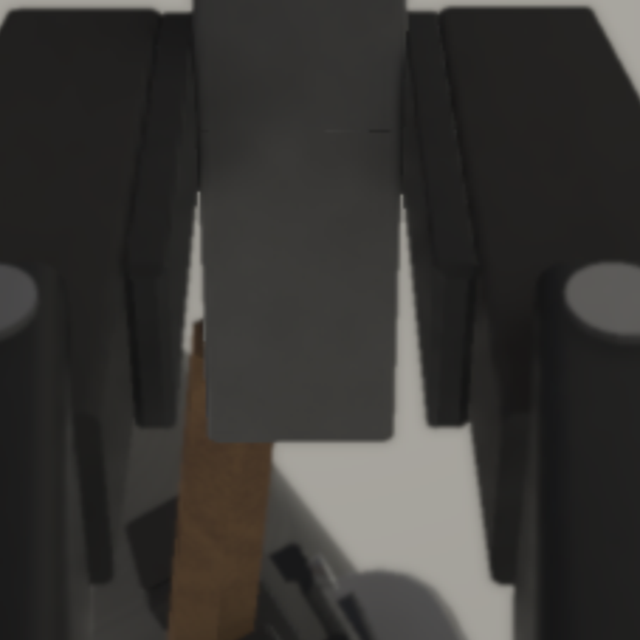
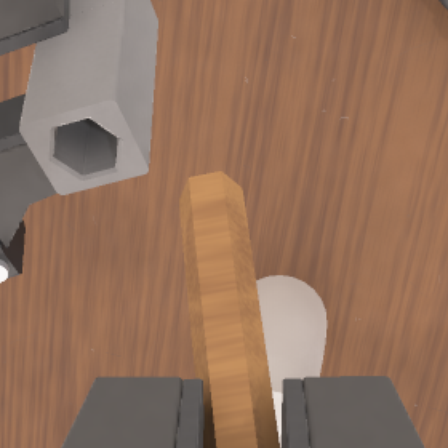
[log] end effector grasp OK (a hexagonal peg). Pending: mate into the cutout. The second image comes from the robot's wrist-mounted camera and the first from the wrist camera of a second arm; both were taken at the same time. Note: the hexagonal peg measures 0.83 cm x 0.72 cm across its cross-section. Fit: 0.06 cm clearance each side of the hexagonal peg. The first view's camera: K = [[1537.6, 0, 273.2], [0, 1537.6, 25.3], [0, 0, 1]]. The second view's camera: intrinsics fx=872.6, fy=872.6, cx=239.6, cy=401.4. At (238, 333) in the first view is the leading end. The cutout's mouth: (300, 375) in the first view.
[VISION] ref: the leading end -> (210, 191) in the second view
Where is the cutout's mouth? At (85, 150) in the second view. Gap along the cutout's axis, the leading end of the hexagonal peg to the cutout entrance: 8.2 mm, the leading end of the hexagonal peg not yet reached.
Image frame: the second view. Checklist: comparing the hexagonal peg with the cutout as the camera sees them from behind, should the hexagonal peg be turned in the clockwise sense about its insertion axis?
No
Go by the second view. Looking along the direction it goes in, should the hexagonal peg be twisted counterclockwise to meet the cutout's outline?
Yes.
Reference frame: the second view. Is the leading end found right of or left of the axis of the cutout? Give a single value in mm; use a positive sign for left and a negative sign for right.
-16.5
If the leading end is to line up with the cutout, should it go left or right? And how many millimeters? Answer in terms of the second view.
Left, 16.5 mm
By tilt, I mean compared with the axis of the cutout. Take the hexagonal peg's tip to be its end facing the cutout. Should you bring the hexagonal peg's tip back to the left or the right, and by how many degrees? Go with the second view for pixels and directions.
The right, 5.5°
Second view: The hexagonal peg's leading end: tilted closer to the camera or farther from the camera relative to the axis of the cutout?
Closer
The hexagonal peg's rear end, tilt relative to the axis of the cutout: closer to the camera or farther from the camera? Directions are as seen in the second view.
Farther
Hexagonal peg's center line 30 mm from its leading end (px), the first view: (213, 590)
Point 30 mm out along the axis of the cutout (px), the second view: (62, 321)
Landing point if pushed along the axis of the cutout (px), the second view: (210, 150)
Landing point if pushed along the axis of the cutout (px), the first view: (236, 247)
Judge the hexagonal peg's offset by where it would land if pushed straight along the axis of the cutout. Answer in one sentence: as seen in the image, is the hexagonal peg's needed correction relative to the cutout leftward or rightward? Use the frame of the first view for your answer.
Its needed correction is rightward.
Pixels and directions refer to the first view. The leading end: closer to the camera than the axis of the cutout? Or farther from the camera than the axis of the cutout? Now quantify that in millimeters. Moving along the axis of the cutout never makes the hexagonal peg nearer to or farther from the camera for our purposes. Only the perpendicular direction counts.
Farther, 16.0 mm
